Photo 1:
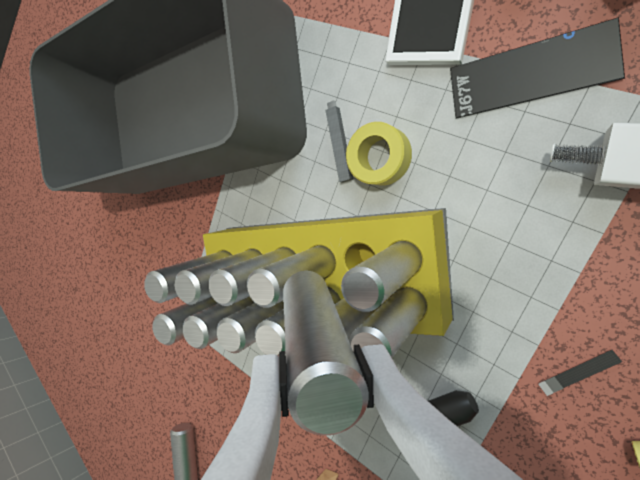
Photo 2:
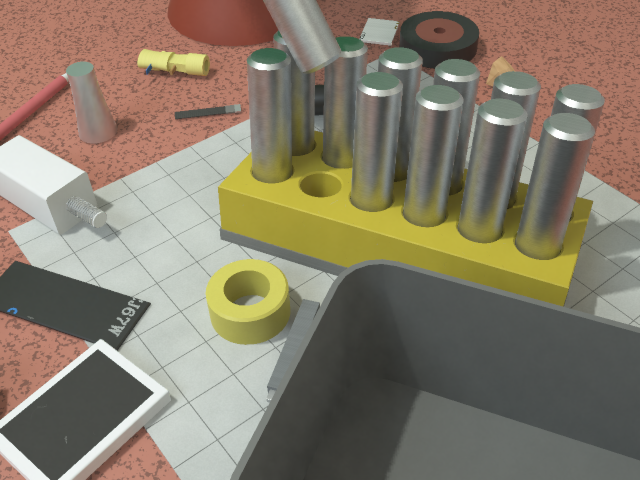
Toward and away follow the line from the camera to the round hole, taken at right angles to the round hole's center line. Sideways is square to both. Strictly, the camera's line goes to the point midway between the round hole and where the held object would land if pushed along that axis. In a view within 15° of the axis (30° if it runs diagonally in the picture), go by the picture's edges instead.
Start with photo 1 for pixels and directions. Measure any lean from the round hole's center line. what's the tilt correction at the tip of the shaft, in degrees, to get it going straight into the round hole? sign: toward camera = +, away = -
+30°
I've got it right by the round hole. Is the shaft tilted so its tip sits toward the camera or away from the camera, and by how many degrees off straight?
Tip away from the camera, 30°
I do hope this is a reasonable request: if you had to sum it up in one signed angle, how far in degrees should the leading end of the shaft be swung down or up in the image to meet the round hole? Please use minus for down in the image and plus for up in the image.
-18°
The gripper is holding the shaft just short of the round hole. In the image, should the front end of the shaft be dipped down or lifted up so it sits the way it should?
down
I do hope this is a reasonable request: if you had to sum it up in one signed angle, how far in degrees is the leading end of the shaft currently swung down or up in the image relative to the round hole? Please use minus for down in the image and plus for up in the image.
+18°
